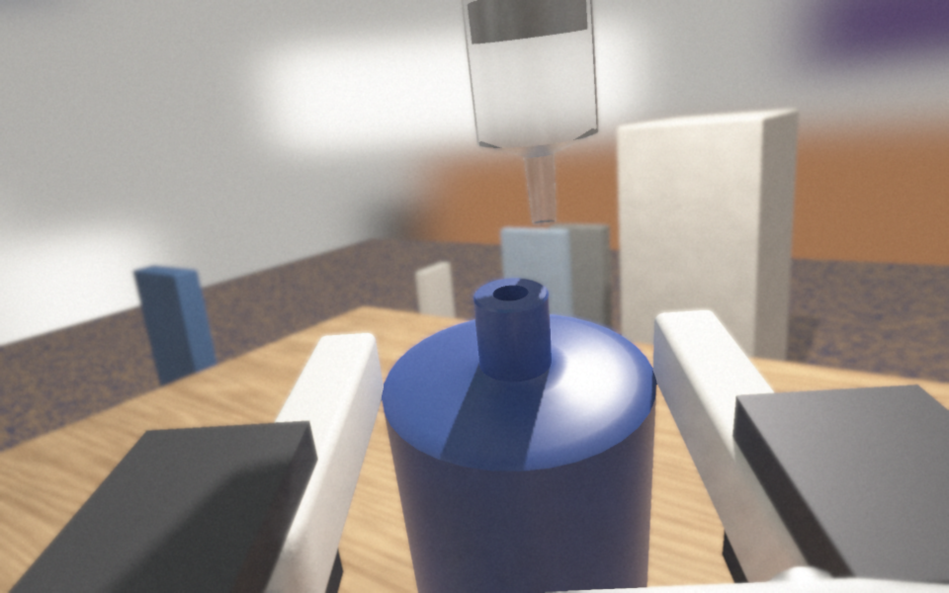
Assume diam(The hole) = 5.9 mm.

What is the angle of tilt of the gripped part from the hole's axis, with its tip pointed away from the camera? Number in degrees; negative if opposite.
-6
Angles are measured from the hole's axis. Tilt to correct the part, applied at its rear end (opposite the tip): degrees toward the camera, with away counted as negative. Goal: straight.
6°
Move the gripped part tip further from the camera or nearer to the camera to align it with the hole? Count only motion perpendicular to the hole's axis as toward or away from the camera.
Nearer
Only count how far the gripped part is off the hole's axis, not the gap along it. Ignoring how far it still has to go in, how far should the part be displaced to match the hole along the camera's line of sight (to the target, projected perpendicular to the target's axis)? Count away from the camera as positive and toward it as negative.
-16 mm
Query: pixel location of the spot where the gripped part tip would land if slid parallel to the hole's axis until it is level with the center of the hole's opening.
(545, 253)
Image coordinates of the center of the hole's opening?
(510, 292)
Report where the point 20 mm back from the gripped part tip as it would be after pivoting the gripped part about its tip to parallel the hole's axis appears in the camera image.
(539, 111)
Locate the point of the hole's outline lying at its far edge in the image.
(510, 285)
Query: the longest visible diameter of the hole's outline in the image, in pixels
35
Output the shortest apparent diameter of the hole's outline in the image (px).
16
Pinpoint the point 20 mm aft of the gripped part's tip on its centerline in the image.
(535, 110)
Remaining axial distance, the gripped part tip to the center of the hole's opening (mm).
6 mm
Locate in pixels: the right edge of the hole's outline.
(528, 291)
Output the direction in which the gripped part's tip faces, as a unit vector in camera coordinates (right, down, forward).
[0.12, 0.93, 0.35]
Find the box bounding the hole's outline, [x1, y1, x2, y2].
[492, 285, 528, 301]
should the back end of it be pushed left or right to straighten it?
right
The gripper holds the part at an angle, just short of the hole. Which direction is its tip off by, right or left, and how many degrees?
Right, 2 degrees
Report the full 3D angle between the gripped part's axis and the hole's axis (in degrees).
6
